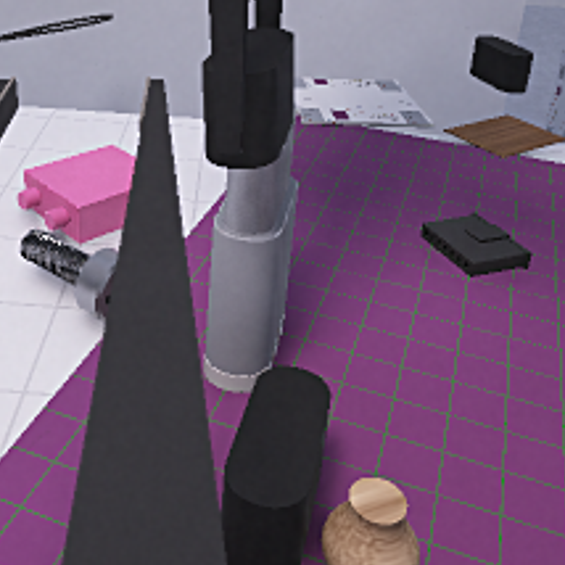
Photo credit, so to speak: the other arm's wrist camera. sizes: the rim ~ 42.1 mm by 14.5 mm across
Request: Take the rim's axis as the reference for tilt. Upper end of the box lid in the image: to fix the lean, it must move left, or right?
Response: right
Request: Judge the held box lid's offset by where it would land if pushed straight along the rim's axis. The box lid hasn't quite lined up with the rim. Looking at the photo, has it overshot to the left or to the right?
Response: It has overshot to the left.
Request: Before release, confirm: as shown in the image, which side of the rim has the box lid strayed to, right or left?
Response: Left
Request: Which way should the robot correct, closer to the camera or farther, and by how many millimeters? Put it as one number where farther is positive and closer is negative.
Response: +8.5 mm
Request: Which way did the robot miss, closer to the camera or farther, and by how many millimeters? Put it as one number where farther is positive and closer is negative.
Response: -8.5 mm
